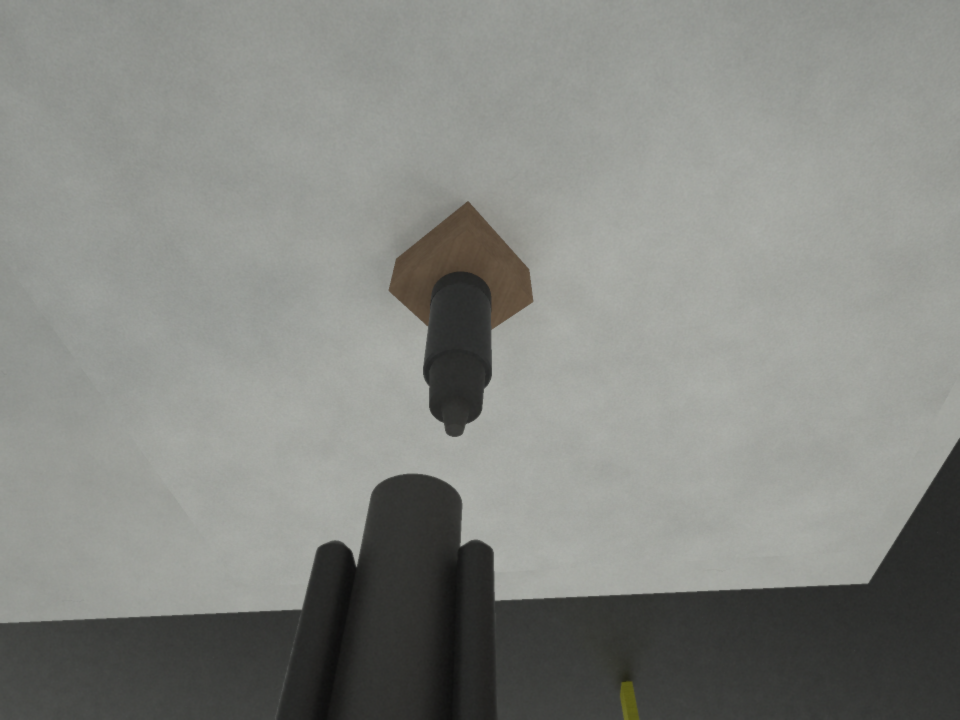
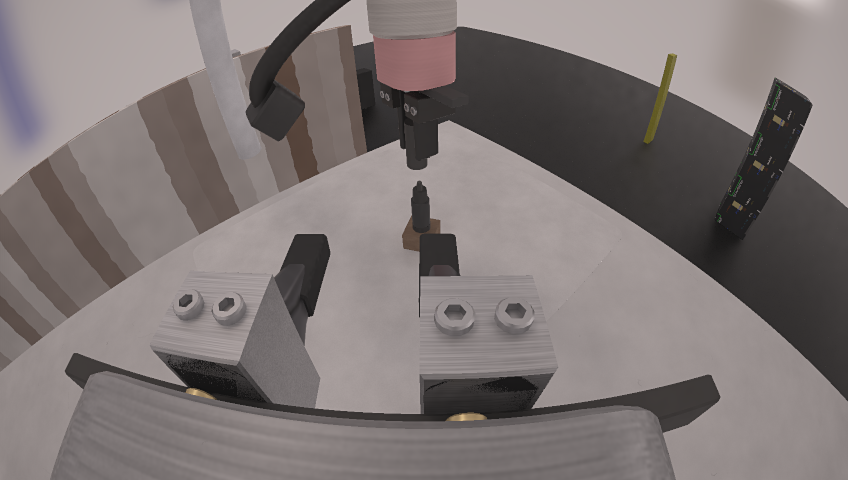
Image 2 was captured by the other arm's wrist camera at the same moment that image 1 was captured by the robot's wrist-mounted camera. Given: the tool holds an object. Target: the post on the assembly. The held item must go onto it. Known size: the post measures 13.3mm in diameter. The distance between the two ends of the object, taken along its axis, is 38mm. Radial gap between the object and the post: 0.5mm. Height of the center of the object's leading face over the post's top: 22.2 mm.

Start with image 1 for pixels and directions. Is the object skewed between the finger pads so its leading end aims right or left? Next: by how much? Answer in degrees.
1° right

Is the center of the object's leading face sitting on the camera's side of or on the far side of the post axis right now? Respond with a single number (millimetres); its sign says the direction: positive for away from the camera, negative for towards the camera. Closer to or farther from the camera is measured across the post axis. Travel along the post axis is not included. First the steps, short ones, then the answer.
Image 1: leading end at (416, 502), post at (454, 430)
Image 2: leading end at (417, 164), post at (419, 181)
Let g be the gap along the axis, d the offset away from image 1's camera, and s the offset to the right in image 1
s ≈ -6.2 mm
In image 1 it looks 13.0 mm out along the axis: 0.72 g + 0.69 d + 0.02 s = 13.0
In image 2 it looks -1.0 mm across the axis (right is positive): 0.9 d - 0.43 s = -1.0
Solving: g = 22.1 mm, d = -4.1 mm
Final answer: -4.1
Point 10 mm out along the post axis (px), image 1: (452, 466)
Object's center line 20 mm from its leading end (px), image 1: (403, 610)
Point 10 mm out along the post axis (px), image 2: (418, 172)
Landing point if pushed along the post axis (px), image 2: (418, 187)
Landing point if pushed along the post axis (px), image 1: (426, 414)

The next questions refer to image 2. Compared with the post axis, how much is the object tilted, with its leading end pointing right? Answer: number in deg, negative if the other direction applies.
0

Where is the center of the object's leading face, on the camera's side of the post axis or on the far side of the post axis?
Camera's side

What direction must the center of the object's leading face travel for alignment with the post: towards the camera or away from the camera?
Away
